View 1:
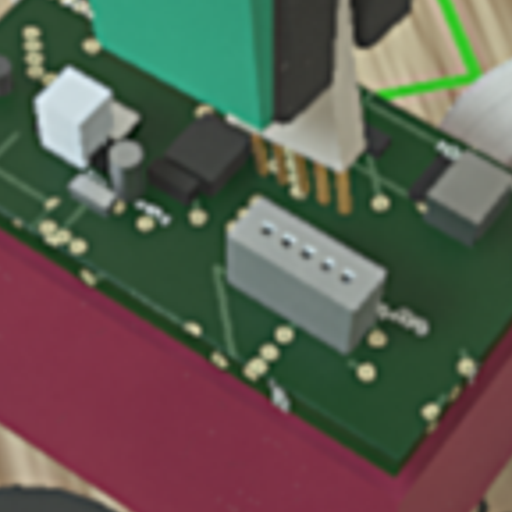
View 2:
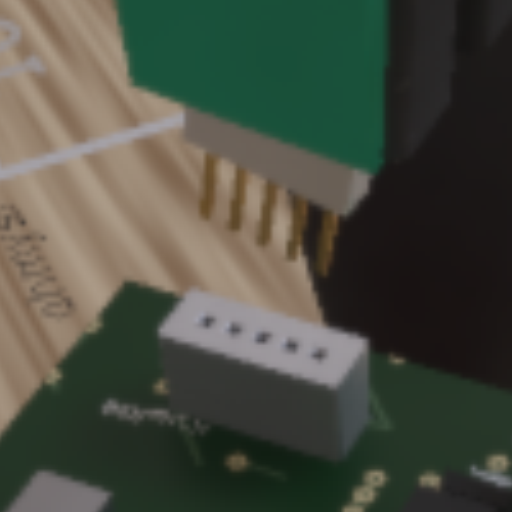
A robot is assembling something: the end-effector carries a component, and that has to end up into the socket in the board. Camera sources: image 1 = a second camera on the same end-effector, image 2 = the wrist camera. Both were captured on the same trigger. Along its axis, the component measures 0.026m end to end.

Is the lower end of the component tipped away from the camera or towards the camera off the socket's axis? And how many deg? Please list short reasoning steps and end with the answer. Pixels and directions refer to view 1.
If it were straight, the component would be seen about 39° from end-on
It's seen about 44° from end-on
Its tail end leans 44 - 39 = 5° away from the camera, so its lower end points towards the camera
Final answer: 5° towards

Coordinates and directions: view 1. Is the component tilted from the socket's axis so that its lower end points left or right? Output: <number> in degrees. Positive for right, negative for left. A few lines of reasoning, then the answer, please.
Lower end at [304, 190]
10 mm back along its center line: [292, 115]
If it were straight, that would be at [310, 122]
The difference has a component of 18.7 px left
At about 10.71 px/mm, that's 18.7 / 10.71 = 1.7 mm
Its tail end leans asin(1.7 / 10) = 10° that way, so its lower end points right
Final answer: 10

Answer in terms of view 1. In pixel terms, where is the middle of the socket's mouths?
[306, 253]

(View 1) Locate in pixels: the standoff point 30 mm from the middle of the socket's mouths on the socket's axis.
[325, 45]

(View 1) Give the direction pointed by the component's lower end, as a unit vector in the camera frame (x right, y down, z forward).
[0.14, 0.51, 0.85]

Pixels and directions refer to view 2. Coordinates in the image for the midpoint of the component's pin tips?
[263, 242]

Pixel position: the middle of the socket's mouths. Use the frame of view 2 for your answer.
[261, 336]

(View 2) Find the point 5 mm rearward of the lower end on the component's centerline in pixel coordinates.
[270, 192]

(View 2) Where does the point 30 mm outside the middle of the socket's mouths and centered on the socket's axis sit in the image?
[230, 0]

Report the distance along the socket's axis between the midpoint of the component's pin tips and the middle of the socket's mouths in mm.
9.7 mm

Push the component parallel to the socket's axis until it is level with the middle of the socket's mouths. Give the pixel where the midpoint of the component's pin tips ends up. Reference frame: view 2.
[271, 339]

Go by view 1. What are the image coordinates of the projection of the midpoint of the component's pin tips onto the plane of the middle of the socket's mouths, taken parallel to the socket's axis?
[299, 249]
